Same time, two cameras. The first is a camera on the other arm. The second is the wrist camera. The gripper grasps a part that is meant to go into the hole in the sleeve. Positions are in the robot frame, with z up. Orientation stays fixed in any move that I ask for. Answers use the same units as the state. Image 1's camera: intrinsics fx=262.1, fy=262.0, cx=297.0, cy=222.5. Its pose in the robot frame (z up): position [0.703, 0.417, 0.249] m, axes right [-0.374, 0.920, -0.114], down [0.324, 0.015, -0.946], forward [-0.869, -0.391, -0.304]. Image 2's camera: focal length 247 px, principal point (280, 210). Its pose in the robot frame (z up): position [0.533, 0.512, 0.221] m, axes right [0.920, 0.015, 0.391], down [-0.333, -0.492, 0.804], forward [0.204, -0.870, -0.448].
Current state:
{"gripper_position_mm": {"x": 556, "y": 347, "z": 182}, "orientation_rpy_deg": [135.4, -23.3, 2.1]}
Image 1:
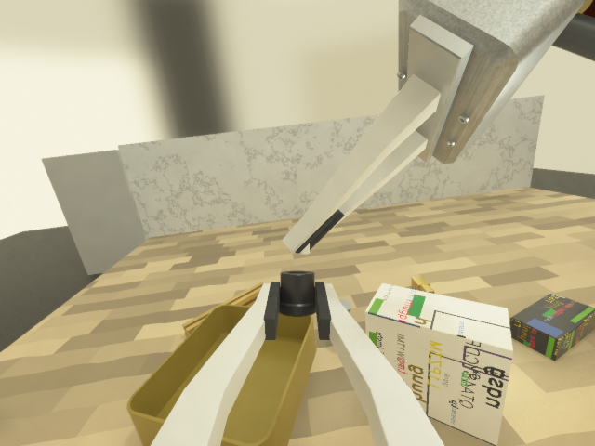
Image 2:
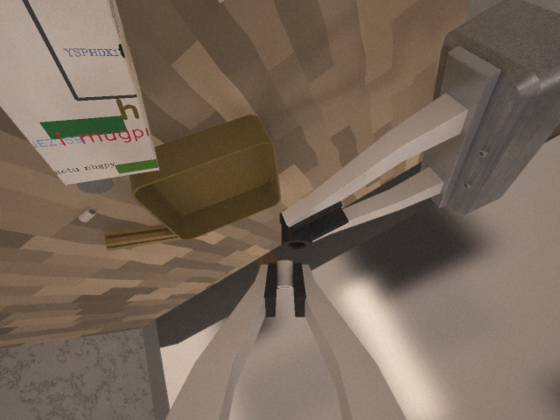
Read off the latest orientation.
[135.4, -23.3, 2.1]
